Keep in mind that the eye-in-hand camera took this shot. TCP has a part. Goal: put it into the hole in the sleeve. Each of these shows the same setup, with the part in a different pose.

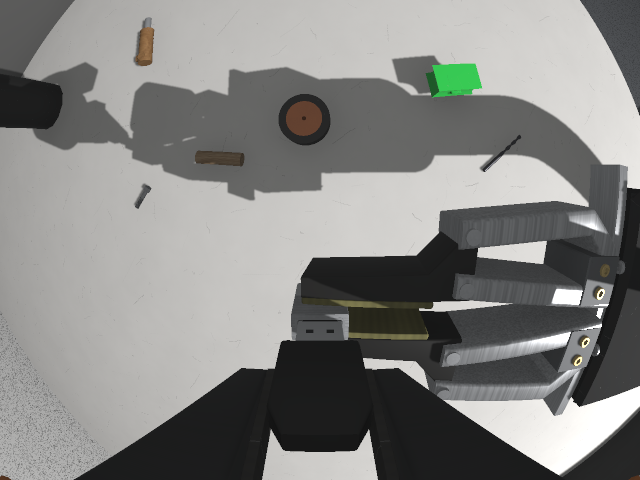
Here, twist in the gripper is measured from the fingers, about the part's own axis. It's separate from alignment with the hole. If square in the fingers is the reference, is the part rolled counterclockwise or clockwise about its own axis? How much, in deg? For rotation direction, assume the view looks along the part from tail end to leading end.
0 degrees

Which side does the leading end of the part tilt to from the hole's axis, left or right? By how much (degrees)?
0 degrees

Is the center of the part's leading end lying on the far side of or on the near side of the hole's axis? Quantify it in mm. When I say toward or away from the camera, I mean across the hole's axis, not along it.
0.0 mm

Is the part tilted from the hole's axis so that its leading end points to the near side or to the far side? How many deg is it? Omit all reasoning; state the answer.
0 degrees

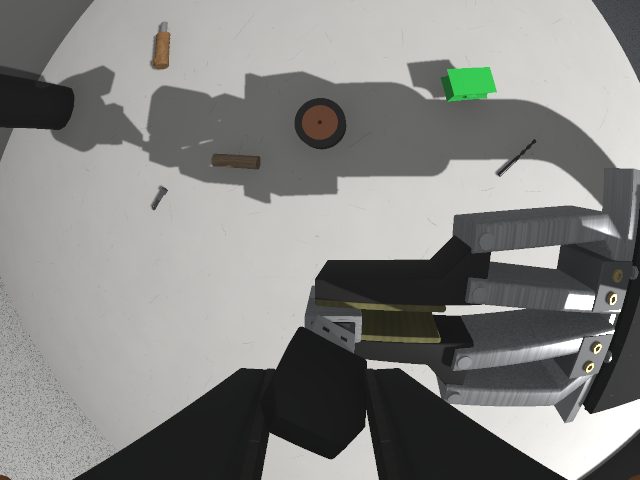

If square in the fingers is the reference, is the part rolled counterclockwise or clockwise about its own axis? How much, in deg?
clockwise, 28 degrees

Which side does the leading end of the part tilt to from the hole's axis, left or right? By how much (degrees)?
right, 5 degrees

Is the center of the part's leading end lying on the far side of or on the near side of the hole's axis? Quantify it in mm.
0.0 mm

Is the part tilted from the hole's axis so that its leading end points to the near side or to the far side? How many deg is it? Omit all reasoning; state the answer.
far side, 1 degree

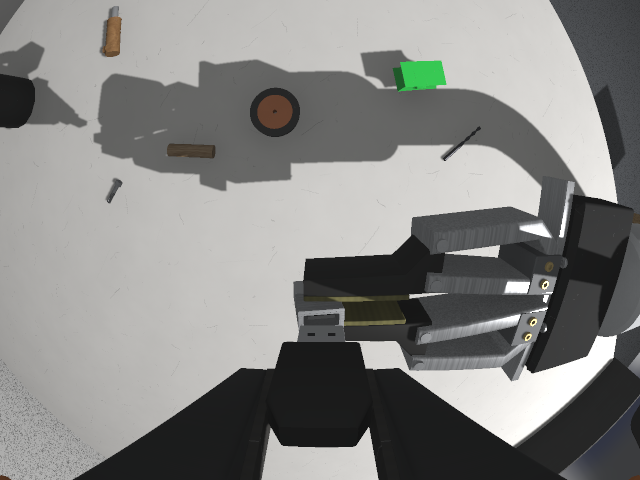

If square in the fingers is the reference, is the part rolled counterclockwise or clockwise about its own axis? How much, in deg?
0 degrees

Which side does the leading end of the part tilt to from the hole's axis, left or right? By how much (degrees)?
right, 7 degrees

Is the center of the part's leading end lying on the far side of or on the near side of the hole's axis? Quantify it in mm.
near side, 7.8 mm

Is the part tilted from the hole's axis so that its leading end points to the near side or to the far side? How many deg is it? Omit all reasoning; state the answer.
far side, 11 degrees

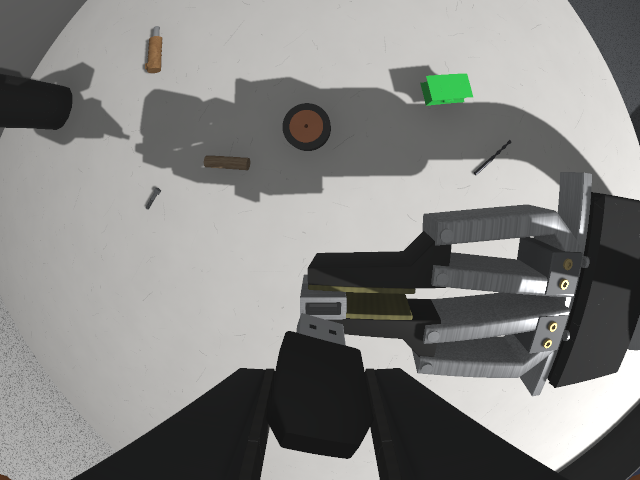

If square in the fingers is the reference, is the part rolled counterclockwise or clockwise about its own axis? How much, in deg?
clockwise, 18 degrees

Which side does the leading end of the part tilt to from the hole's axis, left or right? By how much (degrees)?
0 degrees

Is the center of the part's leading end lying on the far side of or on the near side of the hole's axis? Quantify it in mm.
near side, 4.6 mm

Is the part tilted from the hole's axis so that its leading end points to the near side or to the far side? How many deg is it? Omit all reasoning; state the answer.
near side, 3 degrees

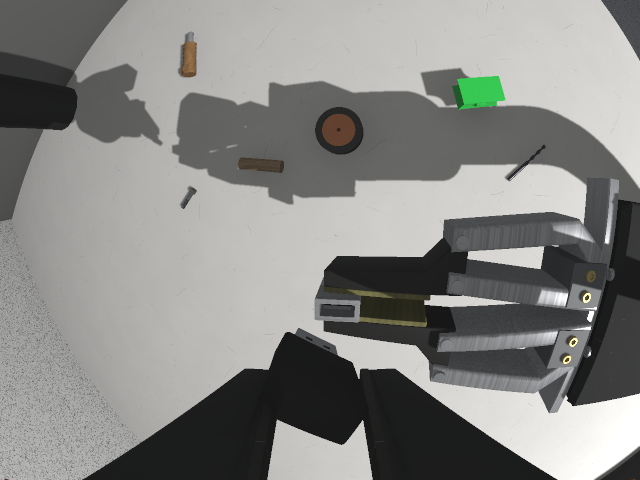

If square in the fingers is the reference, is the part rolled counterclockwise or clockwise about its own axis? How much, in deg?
clockwise, 28 degrees

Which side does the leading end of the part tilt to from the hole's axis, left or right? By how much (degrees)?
left, 7 degrees

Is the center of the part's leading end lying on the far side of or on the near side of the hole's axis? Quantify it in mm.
far side, 1.1 mm

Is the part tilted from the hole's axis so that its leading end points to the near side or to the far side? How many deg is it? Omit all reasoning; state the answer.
far side, 15 degrees

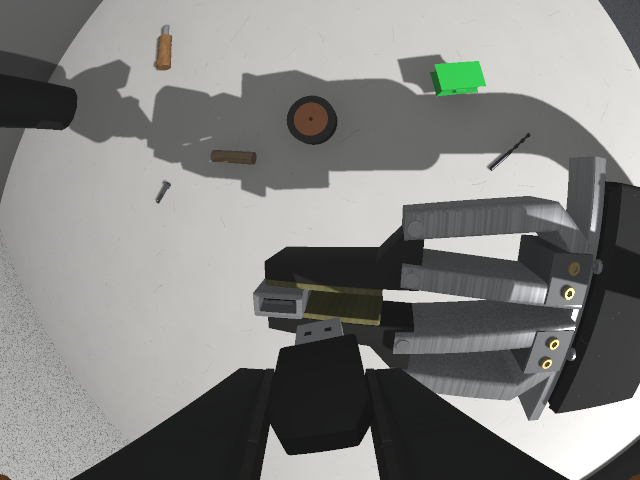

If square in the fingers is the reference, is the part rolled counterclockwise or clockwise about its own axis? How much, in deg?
counterclockwise, 14 degrees

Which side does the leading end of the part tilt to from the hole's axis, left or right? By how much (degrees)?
left, 5 degrees

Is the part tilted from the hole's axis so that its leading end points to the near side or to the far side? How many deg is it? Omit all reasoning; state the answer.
far side, 2 degrees

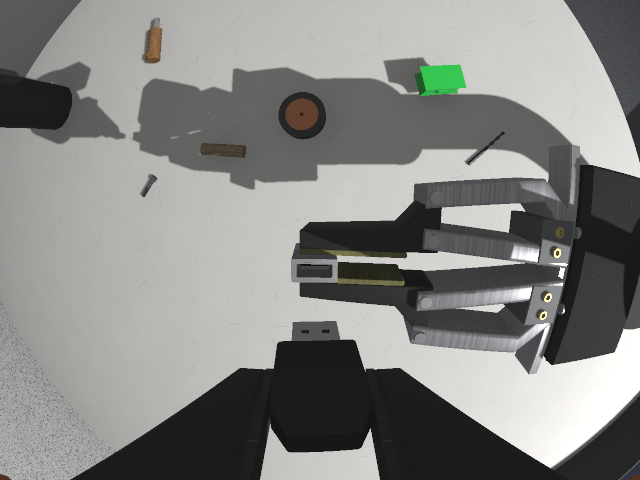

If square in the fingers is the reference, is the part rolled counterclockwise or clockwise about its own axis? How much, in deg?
0 degrees

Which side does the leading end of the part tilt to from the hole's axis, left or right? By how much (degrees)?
left, 2 degrees

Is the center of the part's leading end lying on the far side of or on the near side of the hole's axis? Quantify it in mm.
far side, 8.8 mm

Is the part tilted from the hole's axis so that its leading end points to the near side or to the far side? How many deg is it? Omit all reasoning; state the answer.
0 degrees

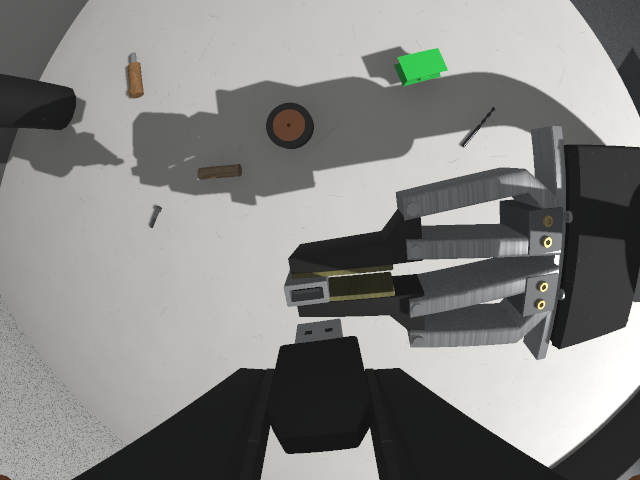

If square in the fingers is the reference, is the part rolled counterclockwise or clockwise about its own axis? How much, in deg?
counterclockwise, 9 degrees

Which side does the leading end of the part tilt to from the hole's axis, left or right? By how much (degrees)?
left, 1 degree

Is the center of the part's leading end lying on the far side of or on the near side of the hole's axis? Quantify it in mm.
near side, 2.5 mm

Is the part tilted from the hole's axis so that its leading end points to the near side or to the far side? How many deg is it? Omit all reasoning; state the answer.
far side, 1 degree
